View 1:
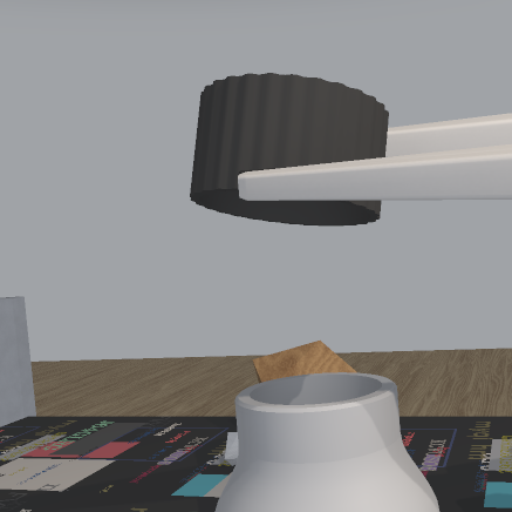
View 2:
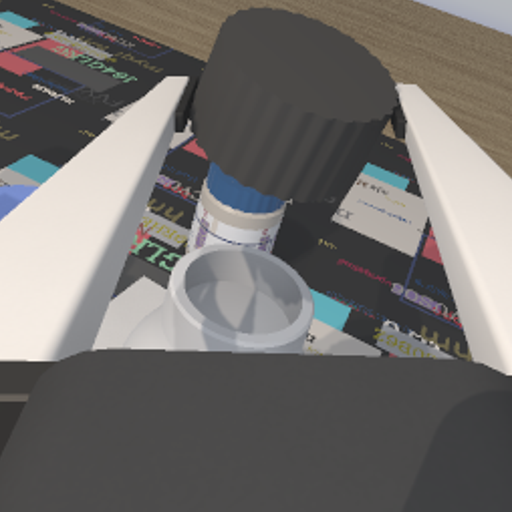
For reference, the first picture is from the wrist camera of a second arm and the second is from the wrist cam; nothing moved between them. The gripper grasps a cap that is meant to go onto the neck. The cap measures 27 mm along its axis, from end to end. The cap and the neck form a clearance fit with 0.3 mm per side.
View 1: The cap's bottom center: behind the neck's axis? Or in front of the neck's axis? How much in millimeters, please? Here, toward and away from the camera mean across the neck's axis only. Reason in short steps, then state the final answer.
View 1: bottom at [285, 209], neck at [315, 388]
View 2: bottom at [274, 136], neck at [244, 288]
Let g be the gap along the axis, d the offset away from view 1's camera, and s the offset to the right in view 1
s ≈ -4.4 mm
In view 1 it looks 47.7 mm out along the axis: 0.98 g + 0.21 d = 47.7
In view 2 it looks -4.7 mm across the axis (right is positive): 1.0 d + 0.1 s = -4.7
Solving: g = 49.6 mm, d = -4.3 mm
Final answer: in front, 4.3 mm

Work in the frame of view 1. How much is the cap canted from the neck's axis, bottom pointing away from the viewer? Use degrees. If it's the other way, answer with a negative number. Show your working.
If it were straight, the cap would be seen about 93° from end-on
It's seen about 100° from end-on
Its top leans 100 - 93 = 7° away from the viewer, so its bottom points toward the viewer
Final answer: -7

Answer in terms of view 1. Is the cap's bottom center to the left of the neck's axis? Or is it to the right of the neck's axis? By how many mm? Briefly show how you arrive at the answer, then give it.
Bottom at [285, 209], neck at [315, 388]
Gap along the axis ≈ 49.7 mm
Pushed straight on, it lands at [300, 393]
Its miss has a component of 16.0 px to the left
Scale that way ≈ 3.63 px/mm
Offset = 16.0 / 3.63 = 4.4 mm
Final answer: left, 4.4 mm
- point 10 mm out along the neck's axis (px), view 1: [313, 352]
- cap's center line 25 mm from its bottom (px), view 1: [294, 118]
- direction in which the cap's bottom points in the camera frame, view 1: [-0.09, 0.99, -0.07]
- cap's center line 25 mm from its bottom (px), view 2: [308, 67]
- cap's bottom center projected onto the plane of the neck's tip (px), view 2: [232, 276]
